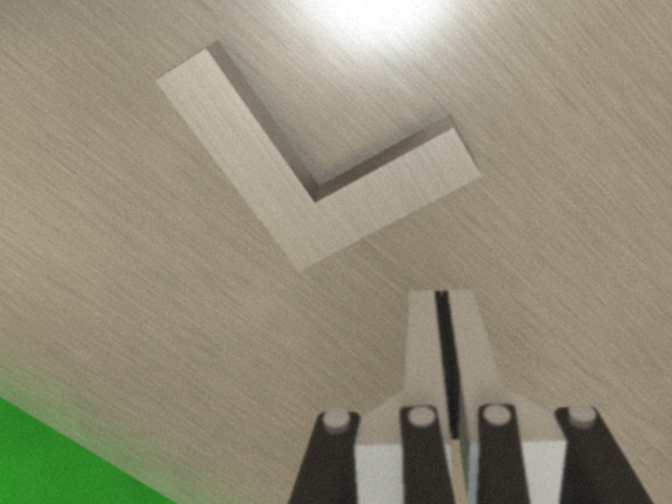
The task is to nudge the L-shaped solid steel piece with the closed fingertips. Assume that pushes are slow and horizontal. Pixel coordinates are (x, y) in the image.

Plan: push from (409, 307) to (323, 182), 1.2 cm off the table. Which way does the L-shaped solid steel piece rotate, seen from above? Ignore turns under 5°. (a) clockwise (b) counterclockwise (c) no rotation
c
